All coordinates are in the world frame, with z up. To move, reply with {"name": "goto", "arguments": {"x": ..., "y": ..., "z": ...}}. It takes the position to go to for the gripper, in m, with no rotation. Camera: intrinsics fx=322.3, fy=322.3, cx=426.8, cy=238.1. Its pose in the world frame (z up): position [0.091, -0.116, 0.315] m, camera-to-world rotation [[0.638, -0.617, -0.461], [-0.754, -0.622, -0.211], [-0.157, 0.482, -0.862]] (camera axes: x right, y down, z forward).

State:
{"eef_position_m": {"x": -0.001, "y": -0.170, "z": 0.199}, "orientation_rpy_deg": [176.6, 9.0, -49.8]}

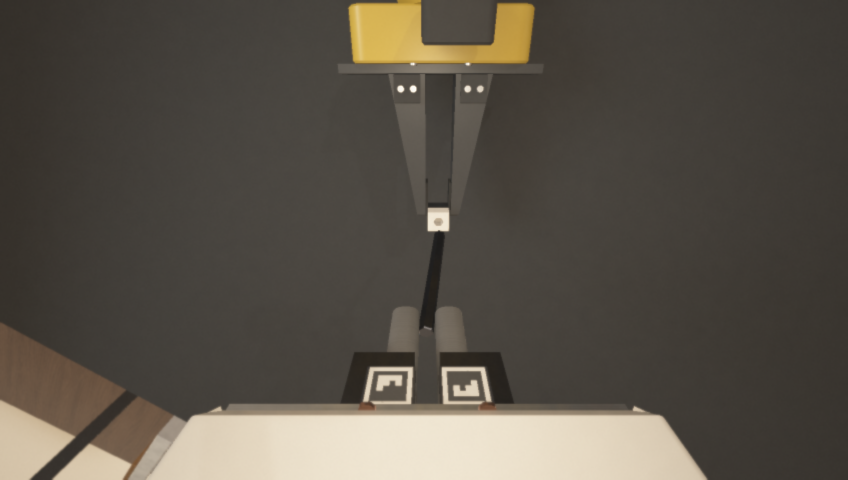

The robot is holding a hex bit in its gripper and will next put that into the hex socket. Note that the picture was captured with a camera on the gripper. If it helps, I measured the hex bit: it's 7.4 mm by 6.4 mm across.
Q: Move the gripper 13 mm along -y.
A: {"name": "goto", "arguments": {"x": -0.001, "y": -0.183, "z": 0.199}}
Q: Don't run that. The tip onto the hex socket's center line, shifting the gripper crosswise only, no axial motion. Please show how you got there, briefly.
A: Now at {"x": -0.001, "y": -0.170, "z": 0.199}
Move by {"x": -0.003, "y": -0.003, "z": 0.000}
x: -0.001 - 0.003 = -0.004
y: -0.170 - 0.003 = -0.173
z: 0.199 + 0.000 = 0.199
Answer: {"name": "goto", "arguments": {"x": -0.004, "y": -0.173, "z": 0.199}}
